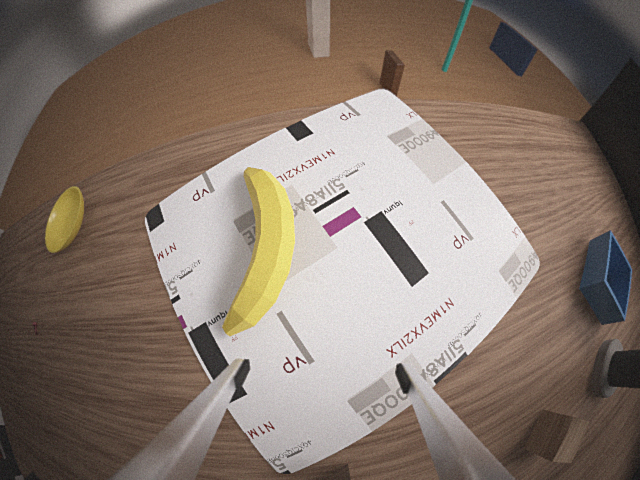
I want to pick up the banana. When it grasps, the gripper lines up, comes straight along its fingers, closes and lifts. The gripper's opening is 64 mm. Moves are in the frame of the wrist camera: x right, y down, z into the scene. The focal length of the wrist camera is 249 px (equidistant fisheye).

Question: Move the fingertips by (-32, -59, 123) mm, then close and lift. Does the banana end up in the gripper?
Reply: Yes.

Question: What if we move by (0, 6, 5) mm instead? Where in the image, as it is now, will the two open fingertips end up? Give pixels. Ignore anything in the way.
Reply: (254, 370) and (391, 374)

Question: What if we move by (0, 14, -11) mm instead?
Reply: (247, 402) and (398, 406)
